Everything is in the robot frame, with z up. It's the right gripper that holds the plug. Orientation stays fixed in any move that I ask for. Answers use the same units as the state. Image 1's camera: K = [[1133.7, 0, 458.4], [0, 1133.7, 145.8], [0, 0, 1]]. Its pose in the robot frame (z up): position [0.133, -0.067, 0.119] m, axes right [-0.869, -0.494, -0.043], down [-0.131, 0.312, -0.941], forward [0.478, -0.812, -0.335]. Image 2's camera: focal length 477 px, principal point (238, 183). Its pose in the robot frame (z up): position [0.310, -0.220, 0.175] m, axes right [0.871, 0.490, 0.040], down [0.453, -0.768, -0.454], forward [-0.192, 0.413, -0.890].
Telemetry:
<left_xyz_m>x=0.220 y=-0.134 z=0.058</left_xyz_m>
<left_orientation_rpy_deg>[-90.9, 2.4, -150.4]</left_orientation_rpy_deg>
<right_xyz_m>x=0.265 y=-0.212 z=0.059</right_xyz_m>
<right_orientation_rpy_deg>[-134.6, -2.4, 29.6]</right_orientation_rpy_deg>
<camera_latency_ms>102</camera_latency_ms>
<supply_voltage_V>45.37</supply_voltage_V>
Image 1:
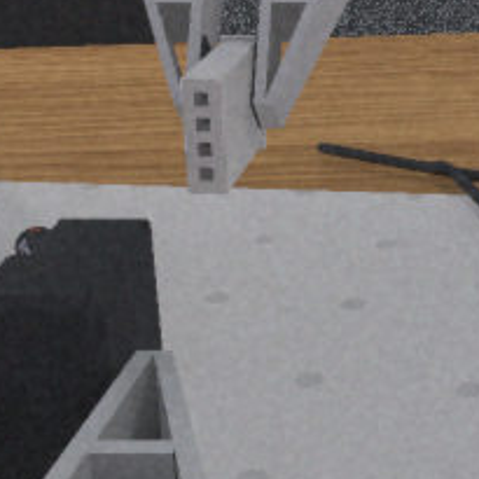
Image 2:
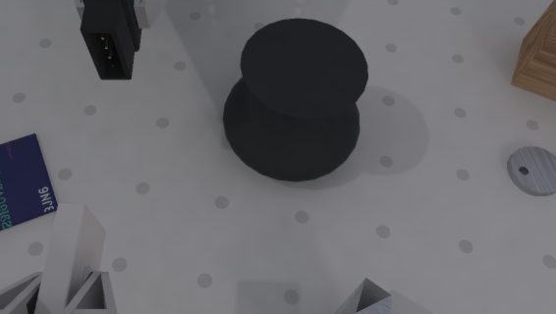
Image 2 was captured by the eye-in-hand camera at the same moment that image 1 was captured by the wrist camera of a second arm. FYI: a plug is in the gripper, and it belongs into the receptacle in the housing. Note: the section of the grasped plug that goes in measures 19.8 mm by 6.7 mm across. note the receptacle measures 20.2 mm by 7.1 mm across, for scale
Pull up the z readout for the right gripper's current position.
0.059 m
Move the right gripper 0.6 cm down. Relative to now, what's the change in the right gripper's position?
x=0.000 y=0.000 z=-0.006
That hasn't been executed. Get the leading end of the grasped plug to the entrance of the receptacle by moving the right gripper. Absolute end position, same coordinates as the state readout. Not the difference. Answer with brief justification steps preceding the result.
Now at x=0.265 y=-0.212 z=0.059
Move by x=-0.028 y=0.048 z=-0.002
x: 0.265 - 0.028 = 0.237
y: -0.212 + 0.048 = -0.164
z: 0.059 - 0.002 = 0.057
So: x=0.237 y=-0.164 z=0.057
